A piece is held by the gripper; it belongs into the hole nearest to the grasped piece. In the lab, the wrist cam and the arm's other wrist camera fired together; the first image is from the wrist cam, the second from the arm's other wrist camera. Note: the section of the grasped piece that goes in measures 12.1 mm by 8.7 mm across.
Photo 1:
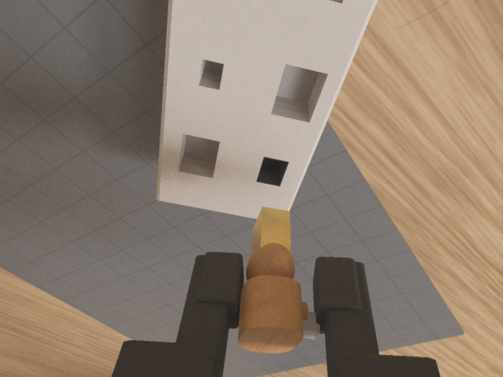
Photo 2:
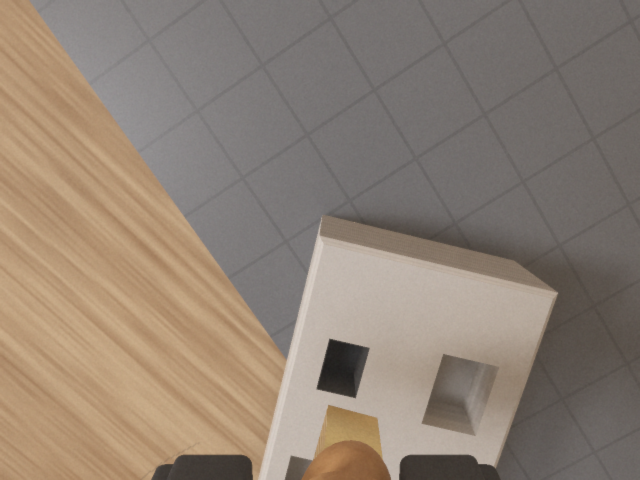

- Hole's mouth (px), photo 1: (272,172)
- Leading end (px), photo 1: (270,219)
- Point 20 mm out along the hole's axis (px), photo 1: (270,213)
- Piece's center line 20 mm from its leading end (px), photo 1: (270,277)
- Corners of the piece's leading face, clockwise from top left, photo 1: (262,206), (288,210), (278,231), (253,227)
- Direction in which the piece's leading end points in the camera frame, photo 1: [0.03, -0.76, 0.65]
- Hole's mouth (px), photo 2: (342,368)
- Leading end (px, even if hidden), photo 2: (343,441)
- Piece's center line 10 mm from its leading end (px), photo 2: (343,475)
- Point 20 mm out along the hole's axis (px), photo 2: (344,420)
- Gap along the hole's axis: 24.0 mm
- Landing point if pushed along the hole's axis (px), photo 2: (341,375)
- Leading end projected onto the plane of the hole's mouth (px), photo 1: (272,168)
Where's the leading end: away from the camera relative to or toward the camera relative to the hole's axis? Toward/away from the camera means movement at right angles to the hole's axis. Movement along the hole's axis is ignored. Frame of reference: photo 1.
Toward
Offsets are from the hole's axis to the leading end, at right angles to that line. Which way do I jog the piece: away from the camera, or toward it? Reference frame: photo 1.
away
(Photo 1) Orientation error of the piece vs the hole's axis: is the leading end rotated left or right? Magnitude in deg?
Left, 1°
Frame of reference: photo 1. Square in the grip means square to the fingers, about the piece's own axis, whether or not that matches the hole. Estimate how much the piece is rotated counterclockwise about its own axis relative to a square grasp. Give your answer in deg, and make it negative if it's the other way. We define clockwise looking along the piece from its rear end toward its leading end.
-15
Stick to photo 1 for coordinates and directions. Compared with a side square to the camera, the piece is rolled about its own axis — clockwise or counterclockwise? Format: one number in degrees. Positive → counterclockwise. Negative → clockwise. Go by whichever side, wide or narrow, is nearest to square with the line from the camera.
-14
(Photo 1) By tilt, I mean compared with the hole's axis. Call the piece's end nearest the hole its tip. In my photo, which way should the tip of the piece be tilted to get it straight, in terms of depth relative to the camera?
Away from the camera
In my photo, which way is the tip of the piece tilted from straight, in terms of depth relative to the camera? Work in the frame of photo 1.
Toward the camera
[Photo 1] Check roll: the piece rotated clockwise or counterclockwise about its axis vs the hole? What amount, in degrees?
Clockwise, 1°
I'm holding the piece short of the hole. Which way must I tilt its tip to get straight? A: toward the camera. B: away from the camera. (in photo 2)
A
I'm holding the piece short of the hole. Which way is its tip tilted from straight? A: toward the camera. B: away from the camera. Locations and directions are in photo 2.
B
